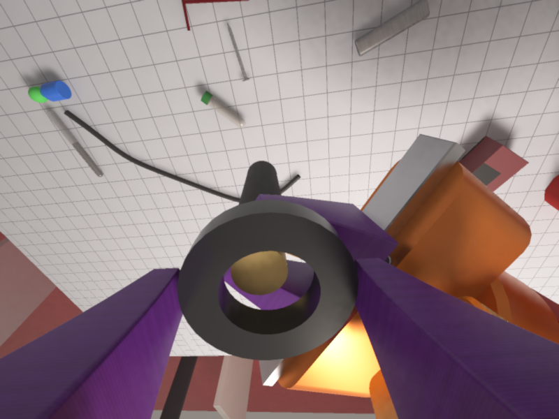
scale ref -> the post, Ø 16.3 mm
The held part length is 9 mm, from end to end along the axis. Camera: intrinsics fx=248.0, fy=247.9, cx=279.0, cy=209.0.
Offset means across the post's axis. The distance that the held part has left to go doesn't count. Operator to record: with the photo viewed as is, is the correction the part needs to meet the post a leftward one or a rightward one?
Leftward

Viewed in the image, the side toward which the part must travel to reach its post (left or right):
Left
